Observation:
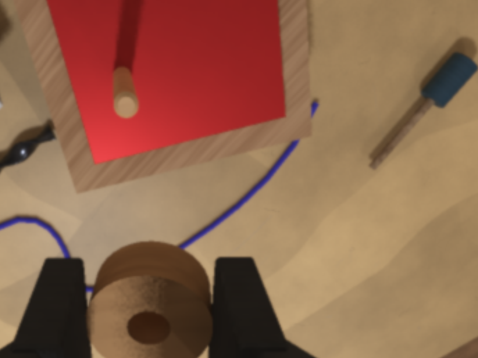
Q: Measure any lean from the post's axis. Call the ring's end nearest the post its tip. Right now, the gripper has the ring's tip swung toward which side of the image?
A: Right

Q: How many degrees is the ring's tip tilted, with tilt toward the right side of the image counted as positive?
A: 8.0°

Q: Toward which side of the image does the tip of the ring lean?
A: Right

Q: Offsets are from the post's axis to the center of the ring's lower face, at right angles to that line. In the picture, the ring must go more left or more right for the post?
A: More left

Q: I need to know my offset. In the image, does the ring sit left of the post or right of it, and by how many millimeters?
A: Right of it, 3 mm

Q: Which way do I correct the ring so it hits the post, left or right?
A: left

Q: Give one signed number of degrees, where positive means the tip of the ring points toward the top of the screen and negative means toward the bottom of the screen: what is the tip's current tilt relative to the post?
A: 4.3

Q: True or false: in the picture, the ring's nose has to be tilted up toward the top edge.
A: False

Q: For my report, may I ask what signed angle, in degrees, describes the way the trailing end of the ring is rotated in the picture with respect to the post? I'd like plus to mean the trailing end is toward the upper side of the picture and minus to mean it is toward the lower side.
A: -4.3°

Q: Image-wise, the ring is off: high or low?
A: Low

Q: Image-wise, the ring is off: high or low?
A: Low

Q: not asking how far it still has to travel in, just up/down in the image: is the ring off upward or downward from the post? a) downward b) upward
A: a
